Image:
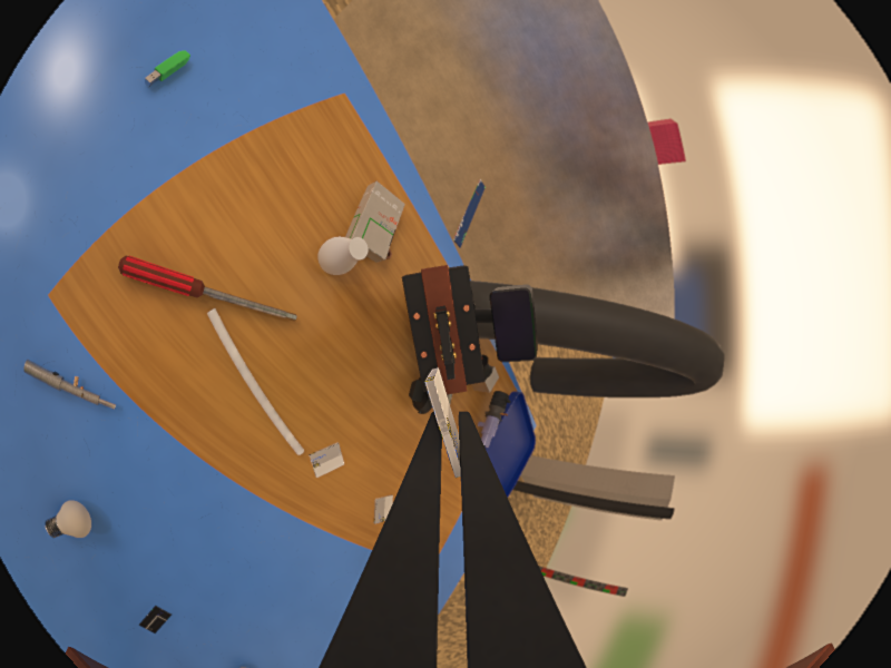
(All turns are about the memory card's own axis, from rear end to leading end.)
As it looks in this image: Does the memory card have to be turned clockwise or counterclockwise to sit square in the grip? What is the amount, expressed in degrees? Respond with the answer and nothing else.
Clockwise, 16.4 degrees
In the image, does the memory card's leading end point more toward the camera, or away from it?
Away
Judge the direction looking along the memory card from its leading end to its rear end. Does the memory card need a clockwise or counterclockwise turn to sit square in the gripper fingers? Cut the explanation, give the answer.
Counterclockwise
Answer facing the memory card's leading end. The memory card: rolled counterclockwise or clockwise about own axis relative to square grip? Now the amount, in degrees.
Clockwise, 16.4 degrees
